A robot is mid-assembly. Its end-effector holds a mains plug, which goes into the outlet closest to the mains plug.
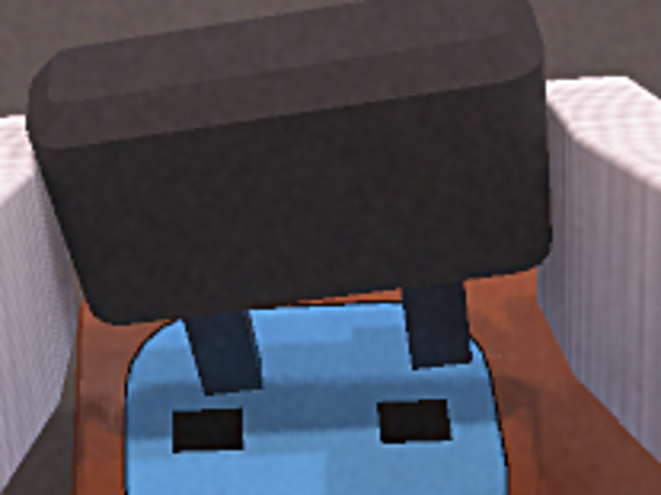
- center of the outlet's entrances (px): (310,425)
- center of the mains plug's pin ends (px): (336,368)
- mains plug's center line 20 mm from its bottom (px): (310,237)
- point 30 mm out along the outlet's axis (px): (311,251)
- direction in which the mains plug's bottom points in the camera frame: [0.20, 0.73, 0.65]
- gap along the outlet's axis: 4.7 mm
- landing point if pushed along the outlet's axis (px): (335,392)
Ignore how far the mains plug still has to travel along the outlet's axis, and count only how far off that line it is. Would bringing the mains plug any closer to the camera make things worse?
No
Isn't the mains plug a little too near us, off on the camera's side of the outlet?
No
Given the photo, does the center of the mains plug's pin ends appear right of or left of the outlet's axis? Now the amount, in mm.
2.6 mm right
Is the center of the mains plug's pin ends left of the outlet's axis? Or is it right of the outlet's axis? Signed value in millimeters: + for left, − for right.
-2.6
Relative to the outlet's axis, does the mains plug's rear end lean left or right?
left
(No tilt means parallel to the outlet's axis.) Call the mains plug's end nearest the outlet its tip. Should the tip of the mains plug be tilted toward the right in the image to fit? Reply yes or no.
no
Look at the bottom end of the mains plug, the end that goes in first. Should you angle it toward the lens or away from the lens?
away
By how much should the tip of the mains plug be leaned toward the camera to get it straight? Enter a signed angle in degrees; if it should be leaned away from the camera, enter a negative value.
-5°
